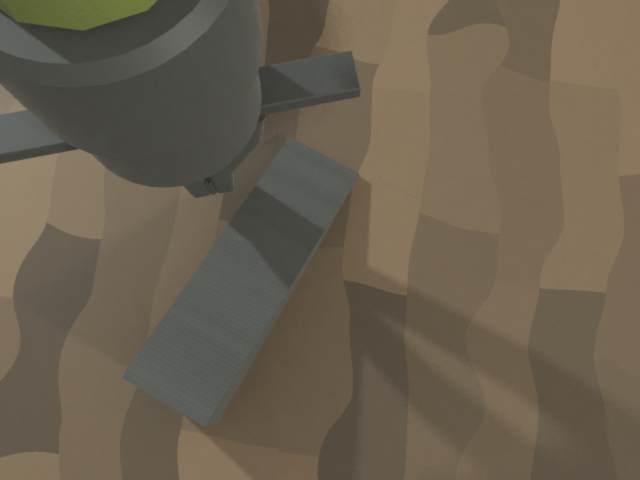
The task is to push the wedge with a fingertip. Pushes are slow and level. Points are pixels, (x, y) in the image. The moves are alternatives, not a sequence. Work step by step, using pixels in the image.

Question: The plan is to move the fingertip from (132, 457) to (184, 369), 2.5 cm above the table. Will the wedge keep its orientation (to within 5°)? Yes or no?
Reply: Center of mass: (232, 303)
The line of the push goes through the center of mass.
That leaves almost no lever to turn it.
Answer: Yes

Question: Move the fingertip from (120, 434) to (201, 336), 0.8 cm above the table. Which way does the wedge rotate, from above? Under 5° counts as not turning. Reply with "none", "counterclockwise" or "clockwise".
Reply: Center of mass: (232, 303)
Looking along the push, its line passes 0.1 cm left of the center of mass.
That leaves almost no lever to turn it.
Answer: none

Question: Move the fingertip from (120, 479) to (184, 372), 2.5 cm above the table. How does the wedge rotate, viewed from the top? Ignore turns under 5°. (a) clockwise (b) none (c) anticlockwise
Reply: Center of mass: (232, 303)
The line of the push goes through the center of mass.
That leaves almost no lever to turn it.
Answer: b

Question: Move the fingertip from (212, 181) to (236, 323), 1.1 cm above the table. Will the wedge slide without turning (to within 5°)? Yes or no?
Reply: Center of mass: (232, 303)
The line of the push goes through the center of mass.
The fingertip meets that side 49° from head-on, so it slides along it, and the force ends up left of the center of mass.
That turns it clockwise.
Answer: No

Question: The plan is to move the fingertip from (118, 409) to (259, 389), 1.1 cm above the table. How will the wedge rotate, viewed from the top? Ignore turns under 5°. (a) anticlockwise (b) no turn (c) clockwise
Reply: Center of mass: (232, 303)
Looking along the push, its line passes 3.5 cm right of the center of mass.
Pushing on the right turns it counterclockwise.
Answer: a

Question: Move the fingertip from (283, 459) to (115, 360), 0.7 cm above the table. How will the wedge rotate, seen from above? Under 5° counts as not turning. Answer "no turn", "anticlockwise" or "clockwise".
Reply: Center of mass: (232, 303)
Looking along the push, its line passes 4.2 cm left of the center of mass.
Pushing on the left turns it clockwise.
Answer: clockwise
